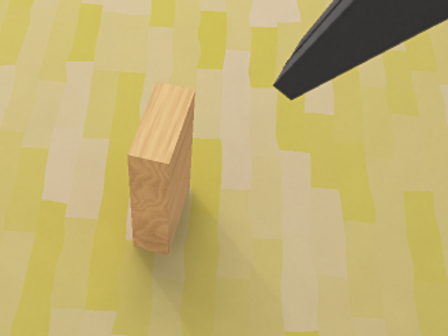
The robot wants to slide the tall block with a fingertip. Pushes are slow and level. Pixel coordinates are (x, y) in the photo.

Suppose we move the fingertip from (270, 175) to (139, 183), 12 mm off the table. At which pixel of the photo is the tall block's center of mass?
(162, 173)

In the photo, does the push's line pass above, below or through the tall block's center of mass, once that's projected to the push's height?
Above it

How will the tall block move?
It slides, and turns counterclockwise by about 55° (seen from above).
